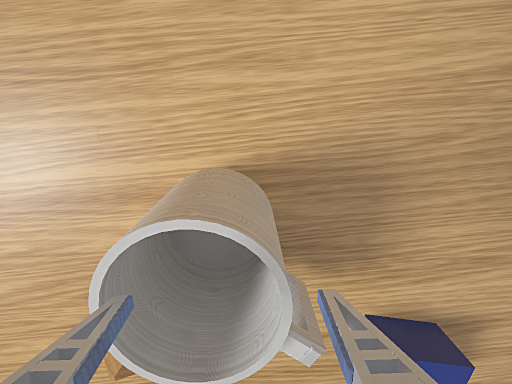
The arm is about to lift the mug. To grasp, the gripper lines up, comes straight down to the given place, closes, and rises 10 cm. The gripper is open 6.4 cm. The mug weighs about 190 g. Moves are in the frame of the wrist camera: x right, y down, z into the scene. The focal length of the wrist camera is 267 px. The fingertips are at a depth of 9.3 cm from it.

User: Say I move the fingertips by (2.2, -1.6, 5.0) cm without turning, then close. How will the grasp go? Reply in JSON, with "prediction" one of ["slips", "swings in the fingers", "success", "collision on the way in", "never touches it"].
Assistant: {"prediction": "success"}

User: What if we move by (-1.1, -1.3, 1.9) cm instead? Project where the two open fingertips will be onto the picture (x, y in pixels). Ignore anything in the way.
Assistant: (127, 252) and (280, 247)
